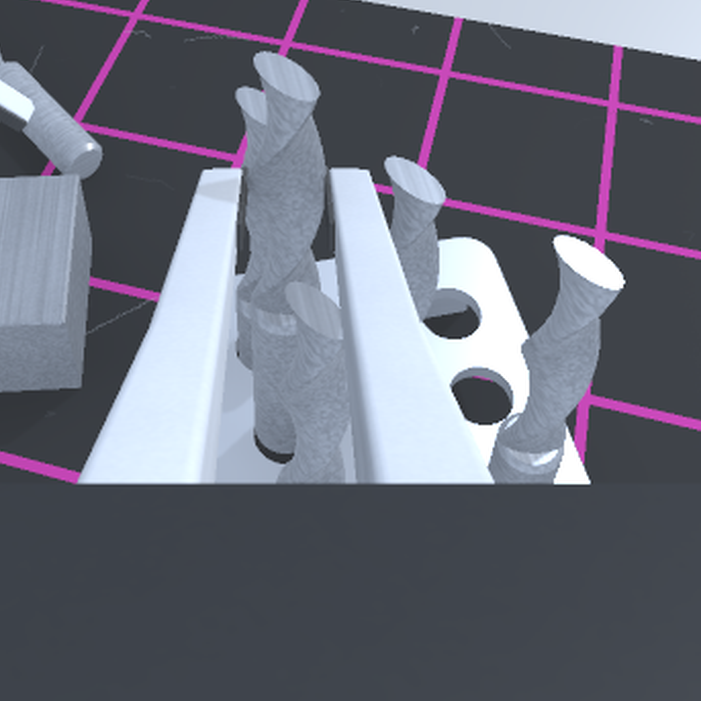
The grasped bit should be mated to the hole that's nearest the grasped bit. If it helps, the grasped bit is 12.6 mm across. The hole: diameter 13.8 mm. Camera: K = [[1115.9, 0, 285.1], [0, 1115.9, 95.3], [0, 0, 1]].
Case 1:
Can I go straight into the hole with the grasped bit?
Yes. It's lined up and straight, so slide it straight in.

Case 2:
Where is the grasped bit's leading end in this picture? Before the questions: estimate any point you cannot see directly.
(285, 427)

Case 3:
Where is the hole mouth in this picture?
(286, 432)

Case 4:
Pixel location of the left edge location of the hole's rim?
(253, 432)

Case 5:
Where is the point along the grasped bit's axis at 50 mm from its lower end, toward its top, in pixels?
(285, 283)

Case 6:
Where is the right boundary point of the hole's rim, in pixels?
(320, 432)

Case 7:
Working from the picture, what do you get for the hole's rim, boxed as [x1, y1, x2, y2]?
[253, 402, 320, 464]

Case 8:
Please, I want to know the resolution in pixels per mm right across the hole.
4.8

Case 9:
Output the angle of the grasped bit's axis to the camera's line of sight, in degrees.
28°

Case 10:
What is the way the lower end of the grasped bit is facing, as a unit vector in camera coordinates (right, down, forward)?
[0.00, 0.71, 0.71]

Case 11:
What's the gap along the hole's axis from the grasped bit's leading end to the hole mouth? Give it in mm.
3 mm

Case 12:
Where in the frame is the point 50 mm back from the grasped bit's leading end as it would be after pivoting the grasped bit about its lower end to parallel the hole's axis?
(285, 283)

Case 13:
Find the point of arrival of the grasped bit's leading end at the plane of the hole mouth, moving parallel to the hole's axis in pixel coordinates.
(285, 435)
